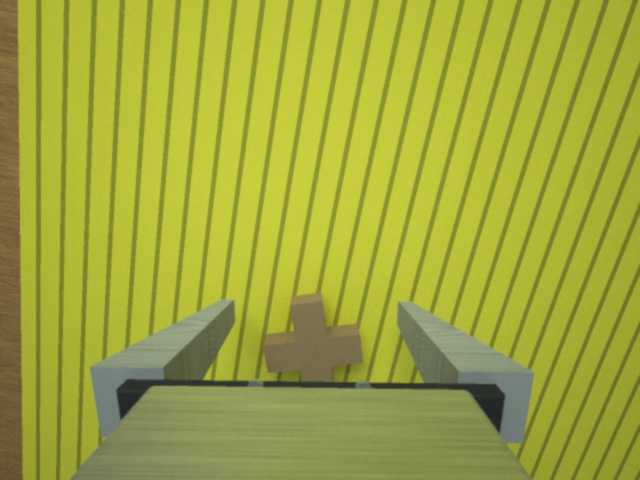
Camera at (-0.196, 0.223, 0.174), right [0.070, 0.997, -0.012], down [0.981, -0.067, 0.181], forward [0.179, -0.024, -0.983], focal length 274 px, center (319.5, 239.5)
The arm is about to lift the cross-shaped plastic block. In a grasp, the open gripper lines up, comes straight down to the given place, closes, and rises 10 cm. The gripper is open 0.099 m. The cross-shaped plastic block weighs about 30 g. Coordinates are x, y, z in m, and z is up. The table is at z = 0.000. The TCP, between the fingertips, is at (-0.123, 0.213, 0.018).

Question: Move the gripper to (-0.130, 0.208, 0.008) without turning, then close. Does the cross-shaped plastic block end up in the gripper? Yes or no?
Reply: Yes

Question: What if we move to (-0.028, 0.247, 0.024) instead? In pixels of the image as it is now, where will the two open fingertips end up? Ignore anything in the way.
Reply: (301, 448) and (454, 450)

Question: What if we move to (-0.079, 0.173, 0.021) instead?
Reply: (179, 380) and (336, 382)
